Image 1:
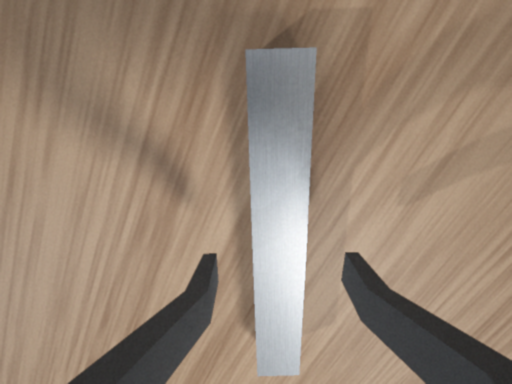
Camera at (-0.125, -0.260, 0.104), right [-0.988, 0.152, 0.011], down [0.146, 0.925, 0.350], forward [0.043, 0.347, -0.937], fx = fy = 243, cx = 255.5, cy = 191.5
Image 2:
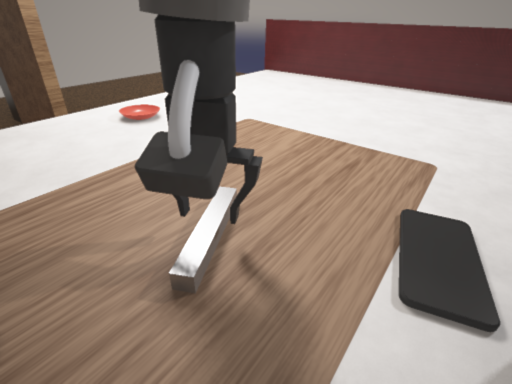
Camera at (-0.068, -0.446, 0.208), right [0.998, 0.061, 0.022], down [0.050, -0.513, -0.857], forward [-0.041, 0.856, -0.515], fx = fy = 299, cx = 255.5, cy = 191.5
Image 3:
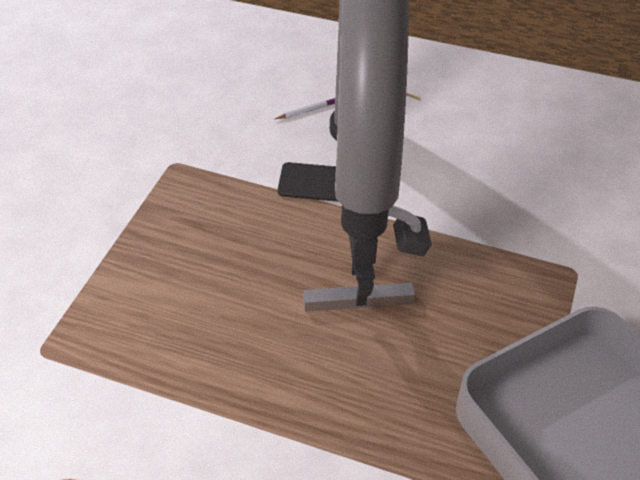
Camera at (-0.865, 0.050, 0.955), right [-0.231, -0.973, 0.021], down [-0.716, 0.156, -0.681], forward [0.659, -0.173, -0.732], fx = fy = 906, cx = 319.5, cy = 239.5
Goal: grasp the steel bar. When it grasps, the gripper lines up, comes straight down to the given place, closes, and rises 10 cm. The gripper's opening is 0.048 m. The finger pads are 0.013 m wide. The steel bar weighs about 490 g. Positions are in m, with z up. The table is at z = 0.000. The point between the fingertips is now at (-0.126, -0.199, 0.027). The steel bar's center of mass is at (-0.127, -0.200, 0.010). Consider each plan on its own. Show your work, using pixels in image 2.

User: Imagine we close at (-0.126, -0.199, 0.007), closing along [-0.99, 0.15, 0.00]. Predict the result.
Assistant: Open fingertips: (189, 228) and (232, 235)
Their height above the table: 0.007 m
Way in: clear.
The fingers overlap it by 0.013 m from their tips.
Width at the pads: 0.021 m
Once gripped, the pads press on it head-on.
Weight: about 490 g
Center of mass: (210, 230), 0.001 m horizontally from the middle of where it's gripped
The pads can hold that.
Answer: It's held firmly, and lifts cleanly.

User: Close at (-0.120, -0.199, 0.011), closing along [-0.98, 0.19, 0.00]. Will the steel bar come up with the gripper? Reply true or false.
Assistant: Open fingertips: (195, 225) and (238, 233)
Their height above the table: 0.011 m
Way in: clear.
The fingers overlap it by 0.009 m from their tips.
Width at the pads: 0.021 m
Once gripped, the pads press on it head-on.
Weight: about 490 g
Center of mass: (210, 230), 0.002 m horizontally from the middle of where it's gripped
The pads can hold that.
Answer: true

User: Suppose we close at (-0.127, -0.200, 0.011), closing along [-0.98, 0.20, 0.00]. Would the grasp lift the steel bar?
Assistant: Open fingertips: (189, 225) and (231, 233)
Their height above the table: 0.011 m
Way in: clear.
The fingers overlap it by 0.009 m from their tips.
Width at the pads: 0.022 m
Once gripped, the pads press on it head-on.
Weight: about 490 g
Center of mass: (210, 230), 0.001 m horizontally from the middle of where it's gripped
The pads can hold that.
Answer: Yes.

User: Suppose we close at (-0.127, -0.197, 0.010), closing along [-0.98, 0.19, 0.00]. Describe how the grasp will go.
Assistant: Open fingertips: (189, 224) and (231, 231)
Their height above the table: 0.010 m
Way in: clear.
The fingers overlap it by 0.009 m from their tips.
Width at the pads: 0.021 m
Once gripped, the pads press on it head-on.
Weight: about 490 g
Center of mass: (210, 230), 0.003 m horizontally from the middle of where it's gripped
The pads can hold that.
Answer: It's held firmly, and lifts cleanly.

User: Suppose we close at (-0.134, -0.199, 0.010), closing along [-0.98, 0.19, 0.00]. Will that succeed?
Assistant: Open fingertips: (182, 225) and (224, 233)
Their height above the table: 0.010 m
Way in: clear.
The fingers overlap it by 0.010 m from their tips.
Width at the pads: 0.021 m
Once gripped, the pads press on it head-on.
Weight: about 490 g
Center of mass: (210, 230), 0.001 m horizontally from the middle of where it's gripped
The pads can hold that.
Answer: Yes

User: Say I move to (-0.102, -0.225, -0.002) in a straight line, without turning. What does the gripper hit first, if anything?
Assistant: Path of the gripper's tip: (209, 216) to (230, 256)
Height above the table: 0.027 m to -0.002 m
After 0.022 m, a finger hits the steel bar at (198, 222).
Answer: The steel bar
